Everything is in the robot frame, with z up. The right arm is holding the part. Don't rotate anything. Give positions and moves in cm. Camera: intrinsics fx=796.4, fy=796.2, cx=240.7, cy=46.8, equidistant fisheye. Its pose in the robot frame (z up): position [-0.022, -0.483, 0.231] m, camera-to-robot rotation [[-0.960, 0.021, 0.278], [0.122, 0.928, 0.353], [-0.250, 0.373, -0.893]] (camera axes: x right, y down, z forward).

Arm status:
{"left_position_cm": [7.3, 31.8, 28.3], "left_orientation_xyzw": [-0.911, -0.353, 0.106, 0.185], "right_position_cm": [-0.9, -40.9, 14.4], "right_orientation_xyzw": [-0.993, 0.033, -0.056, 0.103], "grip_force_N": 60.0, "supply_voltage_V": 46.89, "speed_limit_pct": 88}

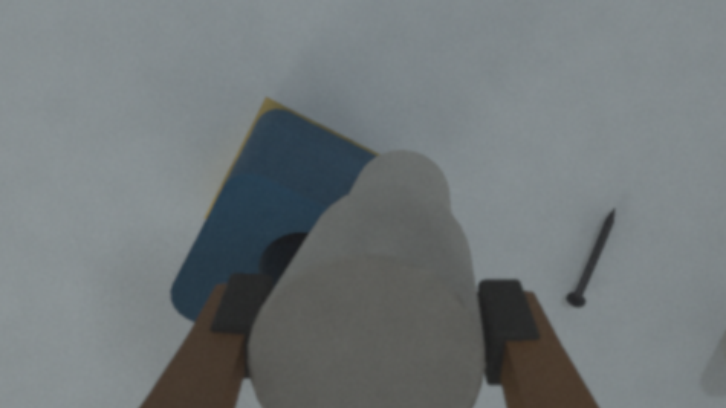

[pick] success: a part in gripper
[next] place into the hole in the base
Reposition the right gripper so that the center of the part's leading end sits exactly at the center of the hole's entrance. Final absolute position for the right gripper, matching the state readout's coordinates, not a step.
[1.8, -38.3, 14.3]
